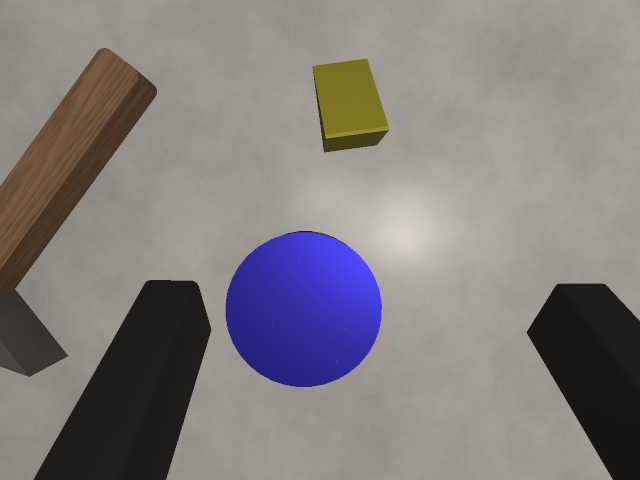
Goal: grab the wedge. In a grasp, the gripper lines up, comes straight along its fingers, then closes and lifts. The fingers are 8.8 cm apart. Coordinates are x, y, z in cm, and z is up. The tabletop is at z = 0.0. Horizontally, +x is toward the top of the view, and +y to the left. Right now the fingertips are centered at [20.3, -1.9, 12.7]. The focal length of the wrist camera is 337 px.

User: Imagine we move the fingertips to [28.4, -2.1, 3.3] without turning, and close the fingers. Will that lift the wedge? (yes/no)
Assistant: yes

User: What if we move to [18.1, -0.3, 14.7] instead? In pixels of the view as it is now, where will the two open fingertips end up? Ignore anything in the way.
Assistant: [102, 430] and [521, 431]

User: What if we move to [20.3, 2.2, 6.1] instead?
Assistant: [162, 270] and [354, 271]

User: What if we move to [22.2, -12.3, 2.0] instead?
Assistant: [445, 227] and [594, 228]

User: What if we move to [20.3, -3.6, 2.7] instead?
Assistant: [294, 261] and [450, 262]

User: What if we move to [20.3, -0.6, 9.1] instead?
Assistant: [201, 281] and [438, 283]

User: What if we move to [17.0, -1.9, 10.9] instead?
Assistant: [226, 394] and [497, 395]

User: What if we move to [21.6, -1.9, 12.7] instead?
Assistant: [205, 256] and [538, 259]
